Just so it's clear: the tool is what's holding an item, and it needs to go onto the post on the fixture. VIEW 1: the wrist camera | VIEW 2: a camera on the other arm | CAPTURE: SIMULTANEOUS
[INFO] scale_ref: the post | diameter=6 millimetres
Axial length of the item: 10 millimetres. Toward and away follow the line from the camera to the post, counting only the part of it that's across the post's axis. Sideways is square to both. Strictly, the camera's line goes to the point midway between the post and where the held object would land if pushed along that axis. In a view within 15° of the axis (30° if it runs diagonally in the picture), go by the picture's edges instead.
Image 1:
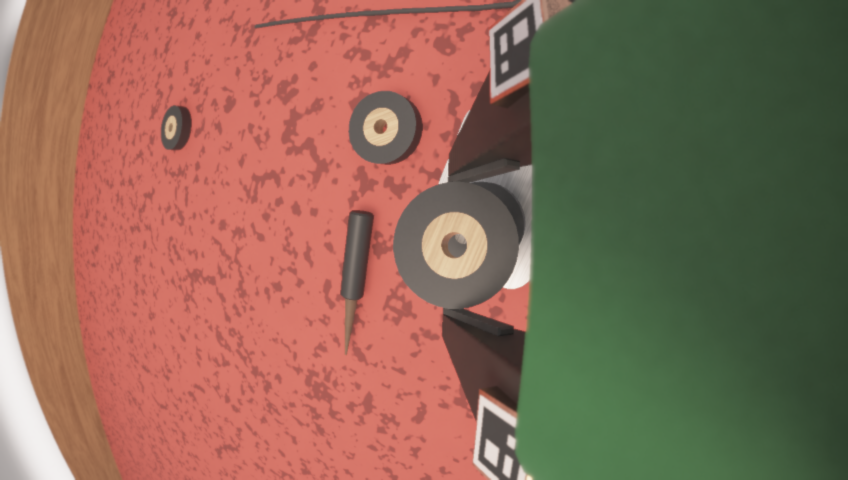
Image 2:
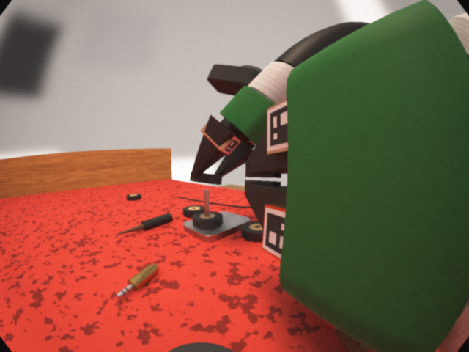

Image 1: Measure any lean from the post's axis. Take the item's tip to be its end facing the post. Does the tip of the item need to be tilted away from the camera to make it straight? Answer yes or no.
no

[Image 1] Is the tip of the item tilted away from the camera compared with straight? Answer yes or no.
yes

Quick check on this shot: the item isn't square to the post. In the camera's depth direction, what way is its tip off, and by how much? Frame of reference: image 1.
Away from the camera, 9.6°

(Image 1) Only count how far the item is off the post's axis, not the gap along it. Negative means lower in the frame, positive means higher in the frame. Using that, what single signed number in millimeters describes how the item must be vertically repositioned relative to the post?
+2.3 mm

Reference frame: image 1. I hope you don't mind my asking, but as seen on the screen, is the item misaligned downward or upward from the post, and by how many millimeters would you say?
Downward, 2.3 mm

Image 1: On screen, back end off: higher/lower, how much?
Higher, 5.7°
